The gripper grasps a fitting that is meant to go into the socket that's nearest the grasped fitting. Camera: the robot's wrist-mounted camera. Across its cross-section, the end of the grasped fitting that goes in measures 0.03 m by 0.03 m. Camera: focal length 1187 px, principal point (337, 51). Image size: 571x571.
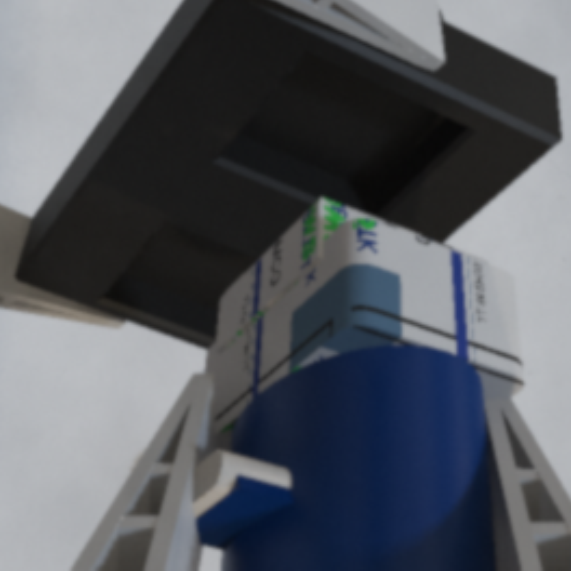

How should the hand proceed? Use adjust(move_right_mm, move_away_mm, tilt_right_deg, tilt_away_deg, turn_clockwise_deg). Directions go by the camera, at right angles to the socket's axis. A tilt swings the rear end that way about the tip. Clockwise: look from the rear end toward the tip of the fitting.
adjust(-3.5, 2.1, -3, -2, -1)
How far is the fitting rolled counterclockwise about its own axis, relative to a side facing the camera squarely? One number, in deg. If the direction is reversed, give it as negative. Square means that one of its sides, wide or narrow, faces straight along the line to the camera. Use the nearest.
-32
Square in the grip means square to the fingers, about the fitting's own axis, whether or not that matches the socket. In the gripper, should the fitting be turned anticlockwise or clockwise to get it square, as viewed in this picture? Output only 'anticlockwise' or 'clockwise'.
anticlockwise
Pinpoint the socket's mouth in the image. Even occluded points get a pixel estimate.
(341, 146)
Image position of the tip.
(353, 274)
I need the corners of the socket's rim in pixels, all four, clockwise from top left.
(307, 56), (468, 131), (370, 225), (219, 161)
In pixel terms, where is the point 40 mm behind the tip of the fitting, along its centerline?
(351, 536)
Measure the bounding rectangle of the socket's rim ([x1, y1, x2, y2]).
[219, 56, 468, 225]
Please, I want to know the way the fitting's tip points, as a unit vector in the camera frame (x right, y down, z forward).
[0.02, -0.72, 0.69]
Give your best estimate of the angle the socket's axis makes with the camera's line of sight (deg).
49°
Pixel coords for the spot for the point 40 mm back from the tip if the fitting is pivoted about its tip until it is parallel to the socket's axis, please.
(336, 532)
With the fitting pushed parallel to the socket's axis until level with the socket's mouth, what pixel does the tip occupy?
(362, 140)
